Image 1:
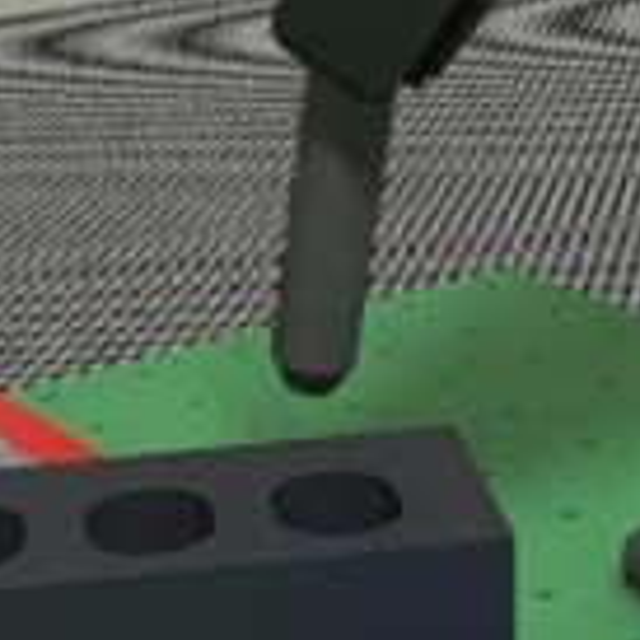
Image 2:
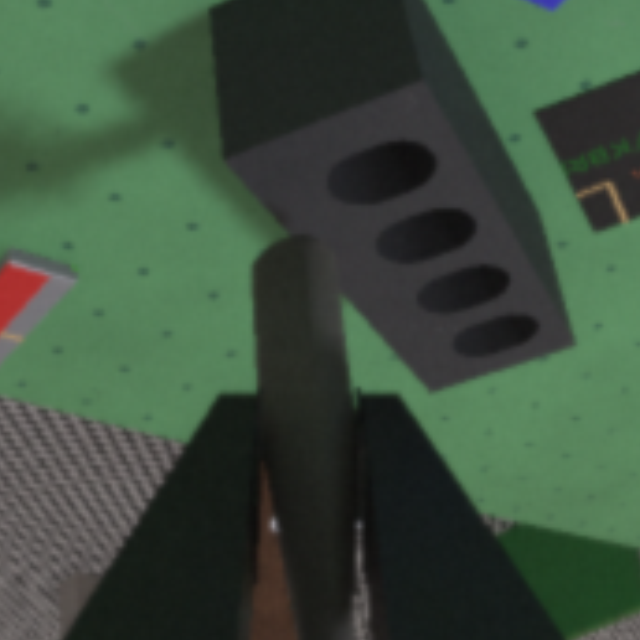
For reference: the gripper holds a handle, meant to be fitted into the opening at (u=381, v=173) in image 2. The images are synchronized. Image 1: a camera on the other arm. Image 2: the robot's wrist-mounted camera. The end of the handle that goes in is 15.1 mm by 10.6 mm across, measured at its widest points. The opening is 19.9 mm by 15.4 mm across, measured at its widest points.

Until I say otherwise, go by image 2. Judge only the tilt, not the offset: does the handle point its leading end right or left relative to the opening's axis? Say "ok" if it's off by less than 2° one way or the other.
ok

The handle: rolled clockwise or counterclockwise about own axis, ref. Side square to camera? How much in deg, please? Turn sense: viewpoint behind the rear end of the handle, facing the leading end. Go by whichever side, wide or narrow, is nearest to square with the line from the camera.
Counterclockwise, 19°

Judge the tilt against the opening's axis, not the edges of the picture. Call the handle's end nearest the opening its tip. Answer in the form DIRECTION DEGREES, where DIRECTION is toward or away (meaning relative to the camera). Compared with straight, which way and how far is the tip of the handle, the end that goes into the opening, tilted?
away 10

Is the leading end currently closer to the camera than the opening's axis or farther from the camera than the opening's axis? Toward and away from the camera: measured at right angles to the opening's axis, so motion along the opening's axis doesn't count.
Farther

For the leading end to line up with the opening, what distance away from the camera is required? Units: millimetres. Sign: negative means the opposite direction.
-6.5

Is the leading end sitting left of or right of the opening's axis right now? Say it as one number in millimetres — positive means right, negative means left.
-17.8

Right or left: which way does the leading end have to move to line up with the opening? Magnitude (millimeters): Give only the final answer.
Right, 17.8 mm

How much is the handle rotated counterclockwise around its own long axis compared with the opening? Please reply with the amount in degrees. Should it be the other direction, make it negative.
-4

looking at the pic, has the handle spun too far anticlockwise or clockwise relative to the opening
clockwise

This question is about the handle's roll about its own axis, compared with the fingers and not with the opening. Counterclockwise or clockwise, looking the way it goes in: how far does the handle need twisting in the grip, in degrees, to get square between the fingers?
clockwise, 23 degrees

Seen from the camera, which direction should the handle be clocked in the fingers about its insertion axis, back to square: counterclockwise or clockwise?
clockwise
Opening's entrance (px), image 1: [335, 502]
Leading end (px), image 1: [308, 382]
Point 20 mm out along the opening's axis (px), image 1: [328, 339]
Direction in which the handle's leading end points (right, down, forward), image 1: [-0.12, 0.85, 0.51]
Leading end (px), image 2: [291, 249]
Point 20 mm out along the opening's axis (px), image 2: [400, 267]
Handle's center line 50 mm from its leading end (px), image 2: [312, 487]
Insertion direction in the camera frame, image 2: [-0.11, -0.84, 0.53]
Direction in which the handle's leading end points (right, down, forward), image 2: [-0.07, -0.74, 0.67]
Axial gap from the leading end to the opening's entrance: 8.4 mm
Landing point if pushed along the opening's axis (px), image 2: [286, 212]
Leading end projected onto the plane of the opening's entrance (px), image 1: [311, 445]

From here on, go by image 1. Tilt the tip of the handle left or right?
Right
